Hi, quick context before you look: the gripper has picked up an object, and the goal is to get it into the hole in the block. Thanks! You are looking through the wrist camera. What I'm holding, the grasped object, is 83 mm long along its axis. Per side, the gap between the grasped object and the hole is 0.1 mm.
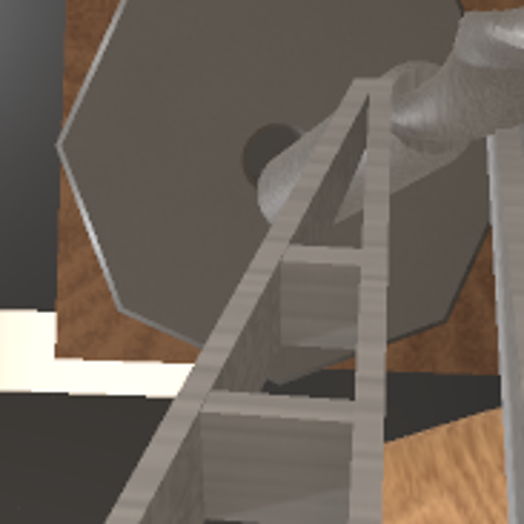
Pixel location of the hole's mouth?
x=279, y=160
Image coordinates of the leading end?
x=296, y=195
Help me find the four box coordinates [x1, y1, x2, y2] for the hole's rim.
[248, 129, 310, 191]
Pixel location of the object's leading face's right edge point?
x=328, y=197
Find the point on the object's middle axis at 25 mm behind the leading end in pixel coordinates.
x=376, y=144
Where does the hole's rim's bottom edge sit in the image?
x=279, y=191
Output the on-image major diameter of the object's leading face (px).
69
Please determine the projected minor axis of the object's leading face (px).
64
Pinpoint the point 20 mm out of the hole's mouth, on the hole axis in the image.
x=286, y=166
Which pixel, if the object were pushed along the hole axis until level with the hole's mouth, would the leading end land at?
x=271, y=166
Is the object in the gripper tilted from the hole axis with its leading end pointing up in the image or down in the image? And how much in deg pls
15.0° down
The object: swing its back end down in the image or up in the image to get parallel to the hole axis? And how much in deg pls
15.0° down
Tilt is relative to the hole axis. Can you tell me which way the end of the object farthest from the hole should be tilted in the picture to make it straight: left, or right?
Left
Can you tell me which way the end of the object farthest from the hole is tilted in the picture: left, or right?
Right
